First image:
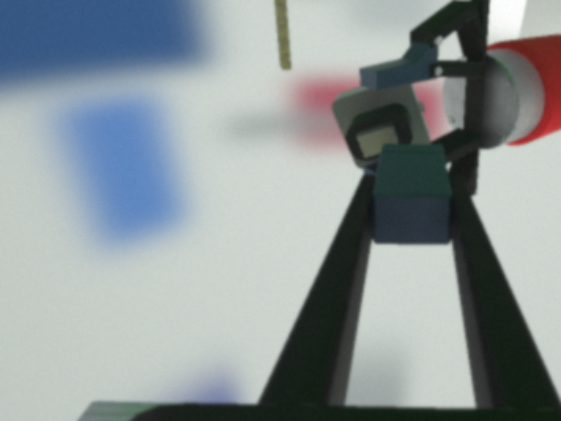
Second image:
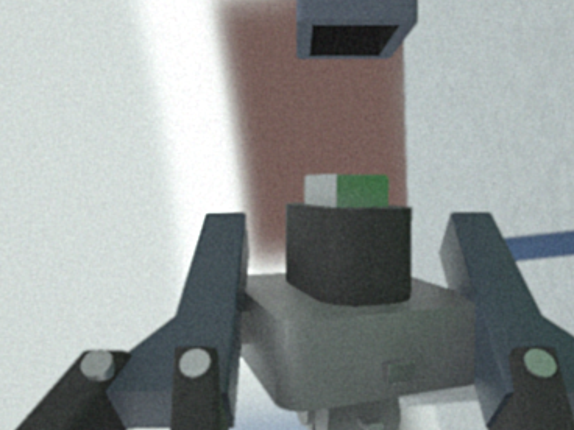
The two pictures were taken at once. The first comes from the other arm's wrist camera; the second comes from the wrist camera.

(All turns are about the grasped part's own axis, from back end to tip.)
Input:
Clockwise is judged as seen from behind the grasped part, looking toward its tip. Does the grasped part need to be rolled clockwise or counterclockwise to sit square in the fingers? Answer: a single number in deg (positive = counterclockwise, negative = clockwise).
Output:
19.3
